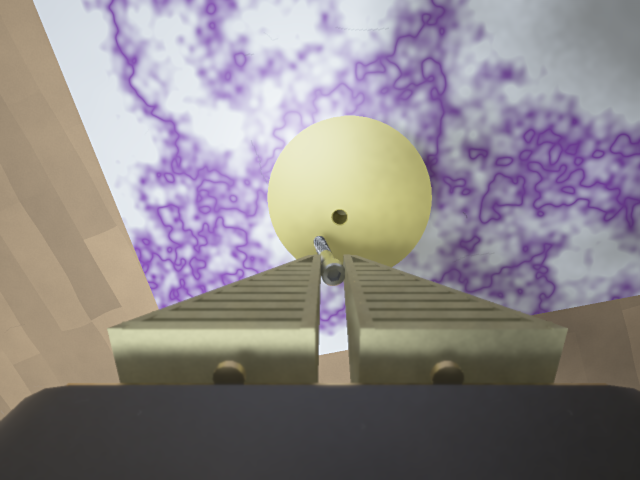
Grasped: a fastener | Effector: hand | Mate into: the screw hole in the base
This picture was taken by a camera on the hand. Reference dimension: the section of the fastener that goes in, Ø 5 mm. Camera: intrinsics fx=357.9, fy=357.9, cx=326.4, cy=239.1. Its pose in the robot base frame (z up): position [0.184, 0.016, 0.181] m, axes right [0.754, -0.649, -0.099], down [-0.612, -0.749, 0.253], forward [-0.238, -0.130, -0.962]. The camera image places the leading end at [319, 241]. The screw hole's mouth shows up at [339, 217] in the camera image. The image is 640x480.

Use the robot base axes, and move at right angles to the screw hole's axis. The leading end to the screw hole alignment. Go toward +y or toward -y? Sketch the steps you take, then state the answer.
Move to the right ≈ 7.6 mm, along [0.76, -0.65, 0.00]
Move toward the bottom of the picture ≈ -8.4 mm, along [-0.65, -0.76, 0.00]
y: 7.6 × -0.65 + -8.4 × -0.76 = 1.4 mm
Answer: +y
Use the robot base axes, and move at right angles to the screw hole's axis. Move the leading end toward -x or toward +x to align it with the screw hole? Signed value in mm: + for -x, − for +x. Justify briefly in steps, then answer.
Move to the right ≈ 7.6 mm, along [0.76, -0.65, 0.00]
Move toward the bottom of the picture ≈ -8.4 mm, along [-0.65, -0.76, 0.00]
x: 7.6 × 0.76 + -8.4 × -0.65 = 11.2 mm
Answer: -11.2
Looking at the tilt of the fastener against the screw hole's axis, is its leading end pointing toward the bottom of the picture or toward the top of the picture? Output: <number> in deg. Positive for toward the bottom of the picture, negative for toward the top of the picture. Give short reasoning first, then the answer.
Leading end at [319, 241]
30 mm back along its center line: [331, 268]
If it were straight, that would be at [308, 265]
The difference has a component of 3.5 px toward the bottom of the picture
At about 2.94 px/mm, that's 3.5 / 2.94 = 1.2 mm
Its rear end leans asin(1.2 / 30) = 2° that way, so its leading end points toward the top of the picture
Answer: -2
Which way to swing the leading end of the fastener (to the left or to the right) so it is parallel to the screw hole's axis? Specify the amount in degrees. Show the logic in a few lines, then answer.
Leading end at [319, 241]
30 mm back along its center line: [331, 268]
If it were straight, that would be at [308, 265]
The difference has a component of 22.6 px to the right
At about 3.08 px/mm, that's 22.6 / 3.08 = 7.3 mm
Its rear end leans asin(7.3 / 30) = 14° that way, so its leading end points to the left
Answer: 14° right
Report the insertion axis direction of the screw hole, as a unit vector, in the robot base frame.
[0.00, 0.00, -1.00]
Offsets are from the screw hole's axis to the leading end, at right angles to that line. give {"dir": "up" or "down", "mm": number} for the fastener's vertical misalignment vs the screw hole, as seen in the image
{"dir": "down", "mm": 8.4}
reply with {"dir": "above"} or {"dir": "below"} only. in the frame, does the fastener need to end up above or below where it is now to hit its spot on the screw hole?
{"dir": "above"}
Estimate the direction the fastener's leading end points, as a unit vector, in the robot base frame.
[-0.16, 0.19, -0.97]
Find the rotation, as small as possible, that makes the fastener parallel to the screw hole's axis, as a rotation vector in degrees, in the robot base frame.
[-11, -9, 0]
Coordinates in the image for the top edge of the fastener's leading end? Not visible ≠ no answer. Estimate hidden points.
[319, 235]
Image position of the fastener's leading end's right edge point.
[325, 241]
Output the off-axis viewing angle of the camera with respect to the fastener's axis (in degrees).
19
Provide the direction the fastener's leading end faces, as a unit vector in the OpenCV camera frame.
[-0.15, -0.29, 0.95]
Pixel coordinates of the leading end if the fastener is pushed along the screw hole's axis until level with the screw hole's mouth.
[321, 236]
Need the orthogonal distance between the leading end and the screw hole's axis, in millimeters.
11.3
